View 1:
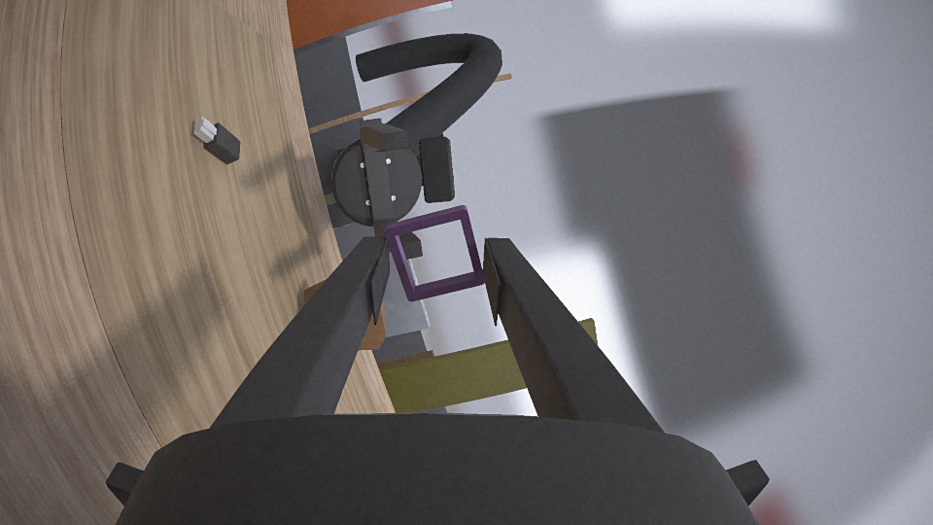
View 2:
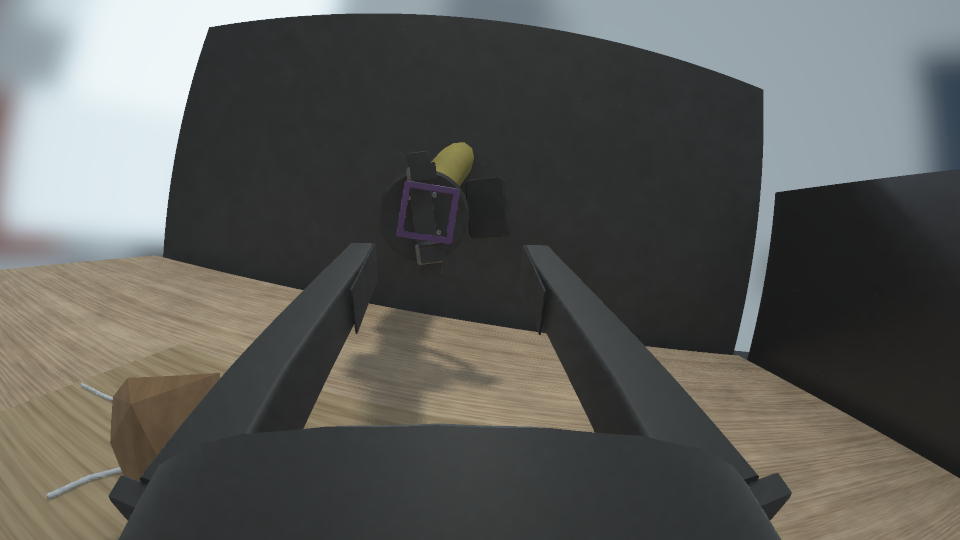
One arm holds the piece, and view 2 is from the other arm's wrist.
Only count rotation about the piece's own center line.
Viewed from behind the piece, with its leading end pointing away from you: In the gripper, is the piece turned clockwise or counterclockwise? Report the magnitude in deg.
15.7° counterclockwise

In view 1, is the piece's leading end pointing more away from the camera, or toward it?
Away

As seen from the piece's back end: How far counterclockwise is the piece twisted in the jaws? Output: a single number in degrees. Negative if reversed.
15.7
